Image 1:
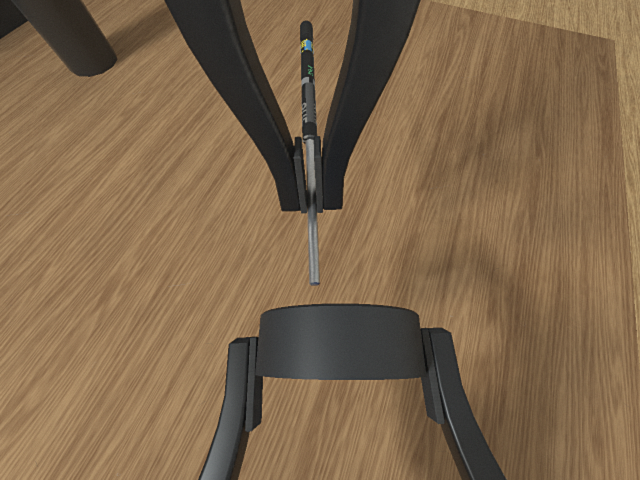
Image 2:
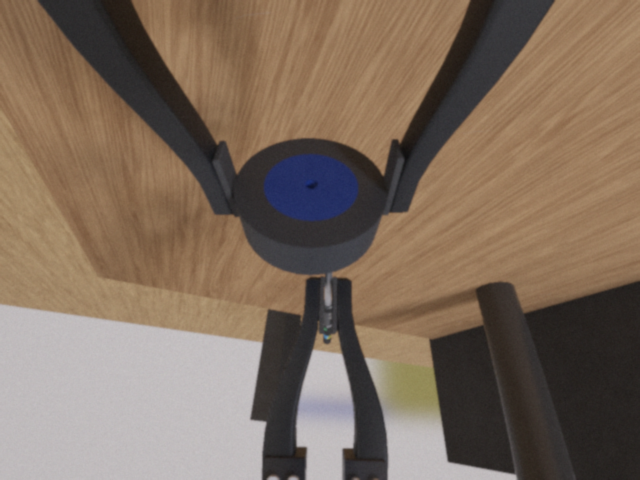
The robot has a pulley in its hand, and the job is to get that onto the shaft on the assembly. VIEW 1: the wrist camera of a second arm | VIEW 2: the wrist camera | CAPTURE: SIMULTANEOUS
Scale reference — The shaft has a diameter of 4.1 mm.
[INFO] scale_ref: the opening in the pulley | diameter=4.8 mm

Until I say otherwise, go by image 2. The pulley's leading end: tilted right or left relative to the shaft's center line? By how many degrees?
Left, 3°
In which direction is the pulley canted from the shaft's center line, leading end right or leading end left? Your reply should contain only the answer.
Left
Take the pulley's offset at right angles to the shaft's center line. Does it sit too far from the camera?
Yes.
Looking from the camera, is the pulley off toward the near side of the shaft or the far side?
Far side
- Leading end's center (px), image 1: [338, 316]
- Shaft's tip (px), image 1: [314, 285]
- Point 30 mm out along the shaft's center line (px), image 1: [317, 376]
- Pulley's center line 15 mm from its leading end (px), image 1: [339, 360]
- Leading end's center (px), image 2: [310, 217]
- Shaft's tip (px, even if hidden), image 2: [329, 244]
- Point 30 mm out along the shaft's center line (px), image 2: [330, 197]
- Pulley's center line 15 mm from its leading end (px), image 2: [311, 192]
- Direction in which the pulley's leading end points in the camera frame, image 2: [-0.05, 0.58, 0.81]
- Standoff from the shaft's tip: 10.5 mm
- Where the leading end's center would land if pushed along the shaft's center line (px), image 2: [311, 231]
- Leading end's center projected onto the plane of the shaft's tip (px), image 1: [336, 288]
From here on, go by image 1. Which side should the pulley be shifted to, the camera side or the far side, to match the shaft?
The camera side, 7.1 mm.
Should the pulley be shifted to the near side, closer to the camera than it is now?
Yes
